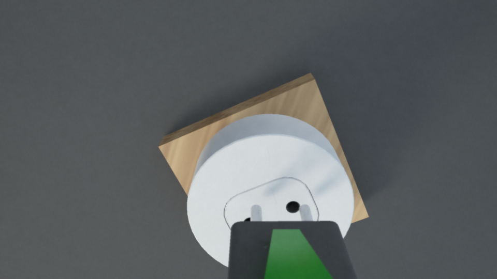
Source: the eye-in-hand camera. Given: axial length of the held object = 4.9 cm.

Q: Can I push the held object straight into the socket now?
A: Not yet. Roll the held object 24° counterclockwise, as seen from its rear end. Move the held object 3.8 mm left and 5.4 mm to the far side. Then slide it straight in.
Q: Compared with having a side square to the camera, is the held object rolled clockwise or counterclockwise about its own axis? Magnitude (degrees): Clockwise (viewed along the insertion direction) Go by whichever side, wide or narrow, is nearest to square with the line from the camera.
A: 8° clockwise
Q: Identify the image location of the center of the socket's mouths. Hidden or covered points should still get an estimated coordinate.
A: (271, 215)
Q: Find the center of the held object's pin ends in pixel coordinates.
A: (280, 208)
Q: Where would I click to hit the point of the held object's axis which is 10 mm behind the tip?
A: (282, 223)
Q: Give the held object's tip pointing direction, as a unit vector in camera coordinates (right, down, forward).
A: [0.00, -0.39, 0.92]
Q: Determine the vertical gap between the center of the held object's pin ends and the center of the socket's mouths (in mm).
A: 3.9
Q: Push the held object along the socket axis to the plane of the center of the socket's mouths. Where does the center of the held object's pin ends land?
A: (279, 203)
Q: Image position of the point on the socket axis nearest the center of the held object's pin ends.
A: (272, 220)
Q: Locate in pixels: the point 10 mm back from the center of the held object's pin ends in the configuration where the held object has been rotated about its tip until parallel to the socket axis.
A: (282, 223)
